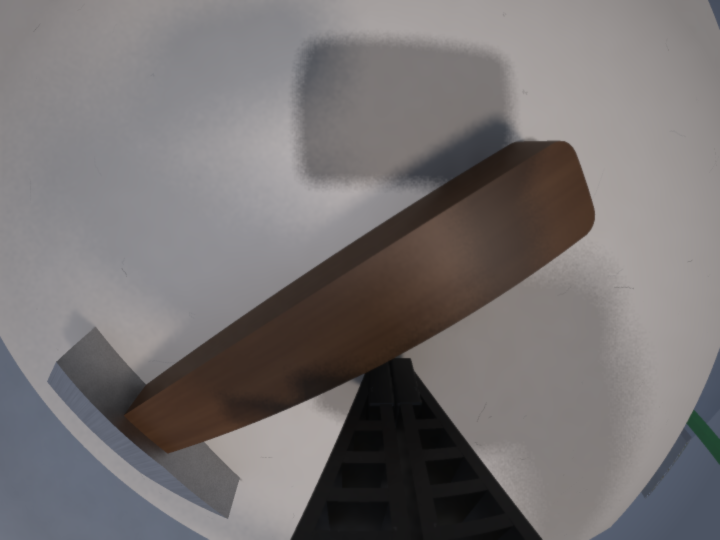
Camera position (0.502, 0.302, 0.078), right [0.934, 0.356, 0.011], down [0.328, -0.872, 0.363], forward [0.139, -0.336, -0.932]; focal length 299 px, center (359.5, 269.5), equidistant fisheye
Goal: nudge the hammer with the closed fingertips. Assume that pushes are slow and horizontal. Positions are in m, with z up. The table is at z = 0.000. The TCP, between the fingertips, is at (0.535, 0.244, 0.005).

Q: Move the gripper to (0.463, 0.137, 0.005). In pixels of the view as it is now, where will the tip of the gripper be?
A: (182, 462)

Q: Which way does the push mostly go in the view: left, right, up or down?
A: left

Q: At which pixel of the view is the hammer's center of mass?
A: (143, 420)

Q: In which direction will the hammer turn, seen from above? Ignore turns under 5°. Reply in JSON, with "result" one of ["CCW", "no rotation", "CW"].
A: {"result": "CW"}

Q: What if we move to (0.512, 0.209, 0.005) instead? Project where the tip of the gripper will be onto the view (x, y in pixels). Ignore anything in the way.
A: (294, 423)
